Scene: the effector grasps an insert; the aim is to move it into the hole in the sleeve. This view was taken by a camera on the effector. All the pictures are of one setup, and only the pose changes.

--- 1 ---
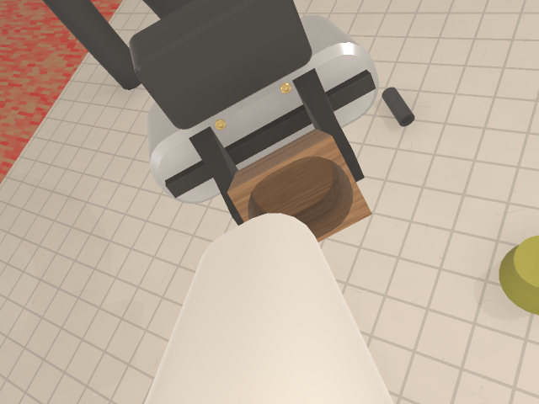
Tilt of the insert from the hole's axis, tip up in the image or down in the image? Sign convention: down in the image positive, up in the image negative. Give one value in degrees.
1
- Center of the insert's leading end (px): (259,266)
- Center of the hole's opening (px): (300,203)
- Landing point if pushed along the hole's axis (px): (260,240)
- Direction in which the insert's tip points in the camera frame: [-0.03, -0.18, 0.98]

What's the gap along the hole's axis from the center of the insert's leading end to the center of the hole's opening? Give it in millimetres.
Hard to tell from nearly end-on: probably 13 to 31 mm. A side view would settle it.

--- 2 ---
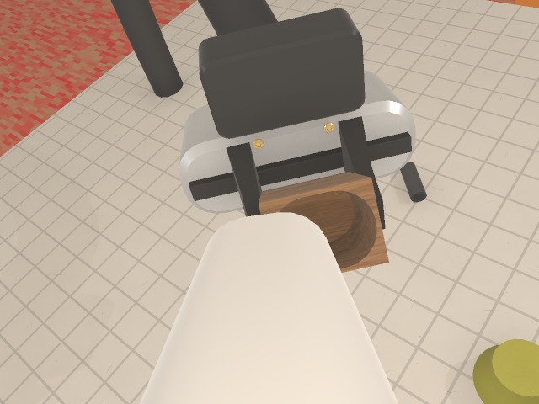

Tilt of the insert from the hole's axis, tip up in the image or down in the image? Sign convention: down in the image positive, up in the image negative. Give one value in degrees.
-6
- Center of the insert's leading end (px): (267,259)
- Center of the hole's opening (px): (324,232)
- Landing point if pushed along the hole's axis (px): (268,241)
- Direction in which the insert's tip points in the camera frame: [0.00, -0.20, 0.98]

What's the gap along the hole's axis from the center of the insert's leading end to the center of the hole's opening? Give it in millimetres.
Hard to tell from nearly end-on: probably 14 to 32 mm. A side view would settle it.

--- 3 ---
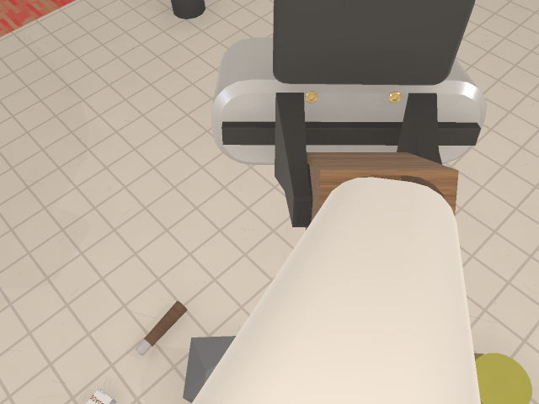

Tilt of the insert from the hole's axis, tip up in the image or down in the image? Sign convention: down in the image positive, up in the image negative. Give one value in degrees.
-7
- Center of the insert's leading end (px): (385,226)
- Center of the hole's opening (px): (386,221)
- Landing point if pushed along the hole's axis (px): (377,218)
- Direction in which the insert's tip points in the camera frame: [0.31, -0.31, 0.90]
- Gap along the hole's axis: 10 mm

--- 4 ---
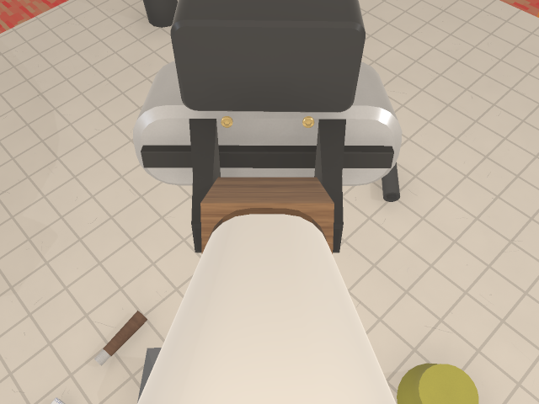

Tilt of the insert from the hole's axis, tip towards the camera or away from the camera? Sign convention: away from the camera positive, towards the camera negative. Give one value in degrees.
0
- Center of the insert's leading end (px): (267,259)
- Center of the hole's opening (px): (267,252)
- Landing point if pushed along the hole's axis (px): (267,252)
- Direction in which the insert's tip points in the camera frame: [0.00, -0.20, 0.98]
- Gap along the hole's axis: 7 mm

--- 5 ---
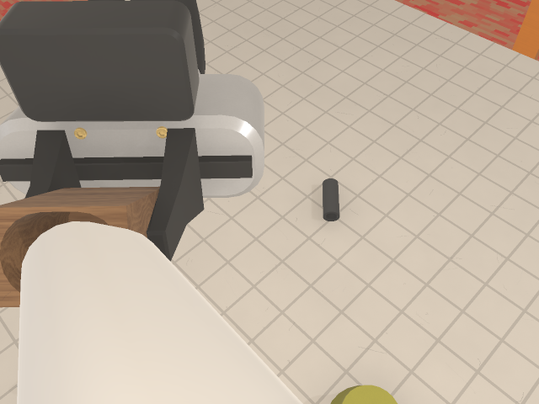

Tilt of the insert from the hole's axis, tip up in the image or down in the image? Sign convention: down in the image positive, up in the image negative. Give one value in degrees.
-3
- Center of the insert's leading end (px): (96,273)
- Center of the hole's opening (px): (62,257)
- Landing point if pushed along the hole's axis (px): (112,260)
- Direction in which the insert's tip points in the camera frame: [-0.45, -0.17, 0.88]
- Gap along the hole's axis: 13 mm

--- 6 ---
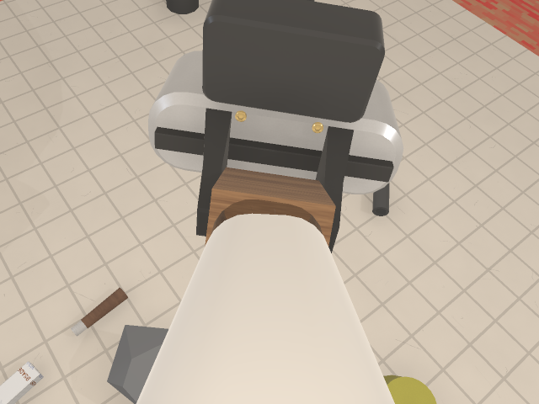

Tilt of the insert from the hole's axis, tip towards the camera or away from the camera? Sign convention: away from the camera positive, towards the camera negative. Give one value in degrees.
0
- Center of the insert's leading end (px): (267,259)
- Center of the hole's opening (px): (267,242)
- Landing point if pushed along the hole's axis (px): (267,242)
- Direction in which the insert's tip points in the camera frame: [0.00, -0.20, 0.98]
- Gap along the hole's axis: 17 mm

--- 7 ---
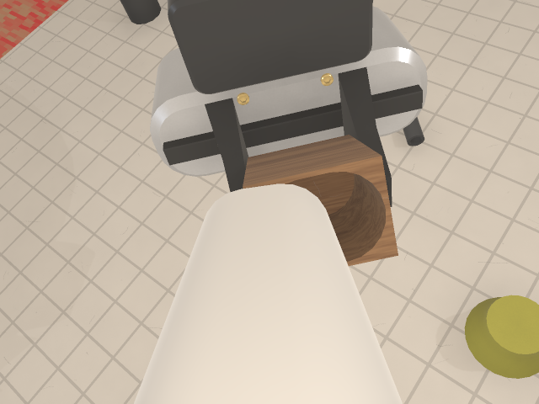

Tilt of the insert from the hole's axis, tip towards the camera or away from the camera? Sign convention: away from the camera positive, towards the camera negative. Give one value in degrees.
-2
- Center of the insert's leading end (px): (266,231)
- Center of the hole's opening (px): (322,221)
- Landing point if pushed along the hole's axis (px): (266,229)
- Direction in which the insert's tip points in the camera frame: [-0.01, -0.29, 0.96]
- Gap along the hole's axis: 2 mm

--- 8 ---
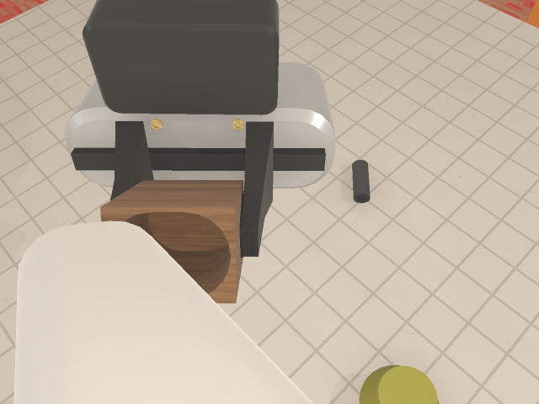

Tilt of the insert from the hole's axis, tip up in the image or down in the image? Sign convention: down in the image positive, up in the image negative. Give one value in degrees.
0
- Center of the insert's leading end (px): (93,271)
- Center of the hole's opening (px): (169,256)
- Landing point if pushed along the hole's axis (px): (112,253)
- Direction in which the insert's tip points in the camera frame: [-0.45, -0.18, 0.87]
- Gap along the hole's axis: 16 mm
